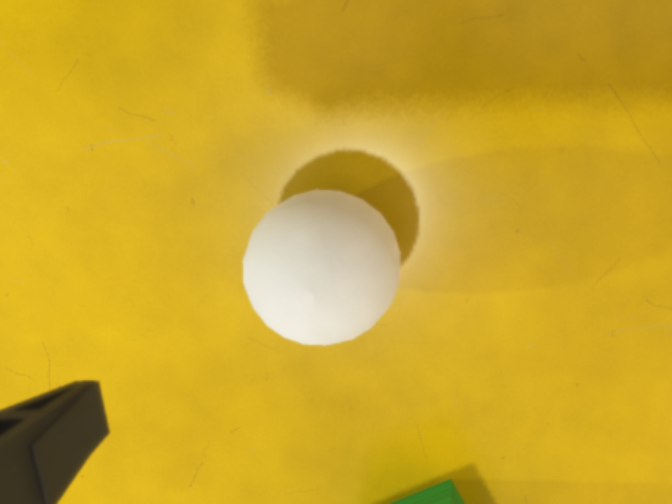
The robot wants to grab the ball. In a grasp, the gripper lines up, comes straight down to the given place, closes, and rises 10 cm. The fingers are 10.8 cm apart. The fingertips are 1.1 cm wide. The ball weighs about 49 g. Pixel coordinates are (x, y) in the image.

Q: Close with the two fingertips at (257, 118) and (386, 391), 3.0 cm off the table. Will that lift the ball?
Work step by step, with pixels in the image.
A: Way in: clear.
The fingers overlap it by 2.4 cm from their tips.
Width at the pads: 5.3 cm
Once gripped, the pads press on it about 10° from head-on.
Weight: about 49 g
Center of mass: (324, 266), 0.2 cm horizontally from the middle of where it's gripped
The pads can hold that.
Answer: Yes
